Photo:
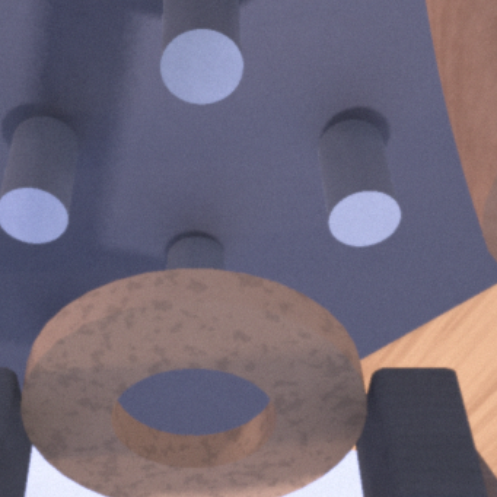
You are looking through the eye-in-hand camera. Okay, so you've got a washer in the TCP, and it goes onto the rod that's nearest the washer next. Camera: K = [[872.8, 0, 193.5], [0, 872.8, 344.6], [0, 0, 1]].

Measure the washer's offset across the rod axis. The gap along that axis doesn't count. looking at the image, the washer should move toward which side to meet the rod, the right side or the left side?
the right side
